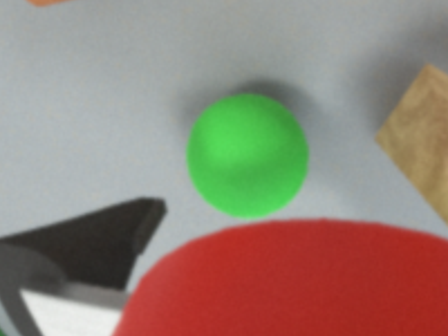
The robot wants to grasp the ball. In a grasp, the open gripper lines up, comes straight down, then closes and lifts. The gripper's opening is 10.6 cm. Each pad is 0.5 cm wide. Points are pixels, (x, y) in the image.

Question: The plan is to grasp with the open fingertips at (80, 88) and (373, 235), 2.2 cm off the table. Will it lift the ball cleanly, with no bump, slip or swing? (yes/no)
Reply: yes
